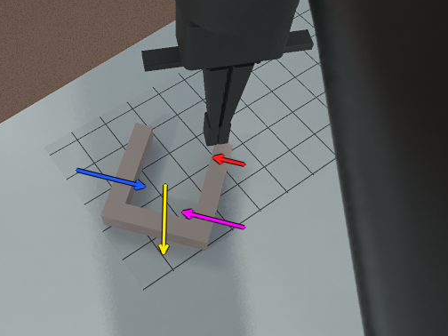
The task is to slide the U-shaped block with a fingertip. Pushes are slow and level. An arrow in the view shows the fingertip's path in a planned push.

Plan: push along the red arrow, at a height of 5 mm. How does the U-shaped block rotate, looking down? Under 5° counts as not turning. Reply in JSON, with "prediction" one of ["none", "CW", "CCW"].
{"prediction": "CCW"}
